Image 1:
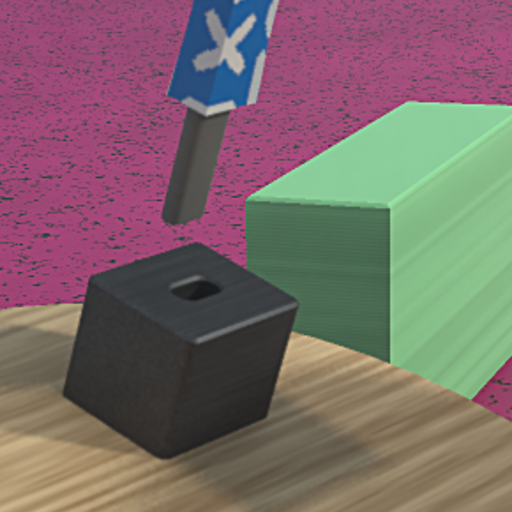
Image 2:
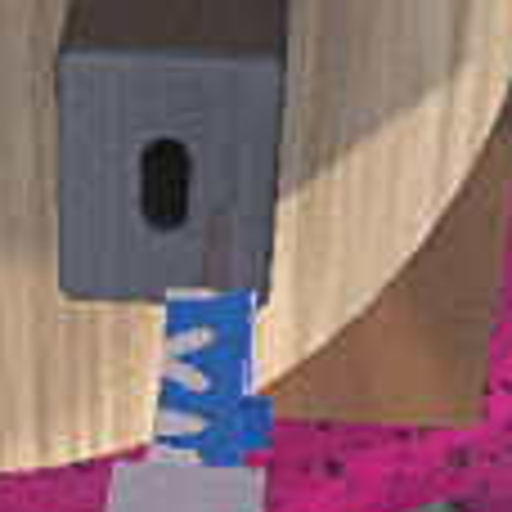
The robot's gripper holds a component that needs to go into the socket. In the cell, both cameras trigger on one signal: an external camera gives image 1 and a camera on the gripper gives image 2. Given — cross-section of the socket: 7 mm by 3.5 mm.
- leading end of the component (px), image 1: [181, 216]
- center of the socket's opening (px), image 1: [196, 288]
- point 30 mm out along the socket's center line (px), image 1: [259, 44]
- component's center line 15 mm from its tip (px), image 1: [212, 96]
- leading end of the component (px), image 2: [221, 240]
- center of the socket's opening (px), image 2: [166, 186]
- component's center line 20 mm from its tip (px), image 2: [204, 396]
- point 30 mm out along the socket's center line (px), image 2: [130, 415]
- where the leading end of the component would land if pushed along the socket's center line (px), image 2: [226, 193]
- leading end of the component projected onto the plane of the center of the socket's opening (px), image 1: [168, 269]

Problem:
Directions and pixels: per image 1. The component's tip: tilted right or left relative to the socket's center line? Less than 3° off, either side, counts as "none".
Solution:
none

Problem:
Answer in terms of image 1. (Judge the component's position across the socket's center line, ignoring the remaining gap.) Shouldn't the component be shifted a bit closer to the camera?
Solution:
Yes

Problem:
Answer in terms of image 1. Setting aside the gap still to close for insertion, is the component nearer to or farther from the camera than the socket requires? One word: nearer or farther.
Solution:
farther

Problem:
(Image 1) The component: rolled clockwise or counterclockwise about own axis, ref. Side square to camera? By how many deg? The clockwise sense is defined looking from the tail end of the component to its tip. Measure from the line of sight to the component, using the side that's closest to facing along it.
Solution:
34.3° clockwise
